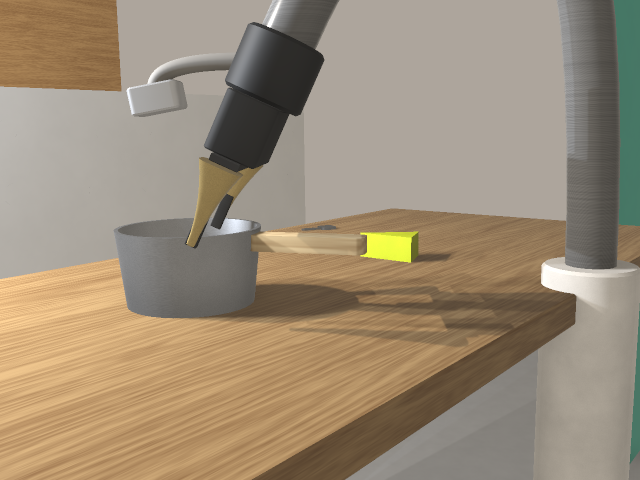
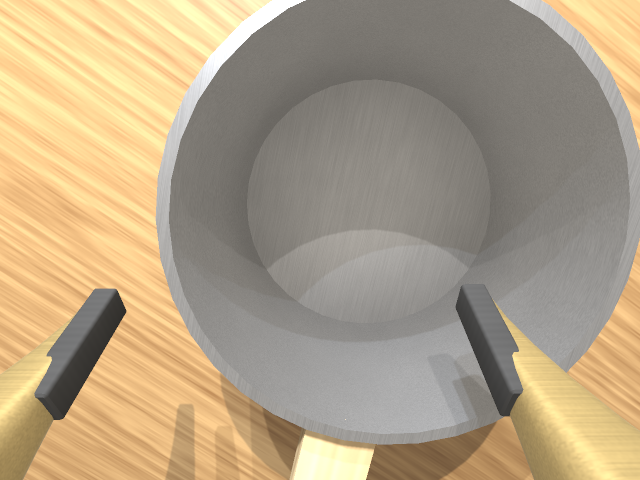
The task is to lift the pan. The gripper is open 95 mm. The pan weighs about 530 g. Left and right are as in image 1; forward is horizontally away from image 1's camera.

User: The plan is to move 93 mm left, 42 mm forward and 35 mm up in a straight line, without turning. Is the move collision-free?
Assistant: Yes.
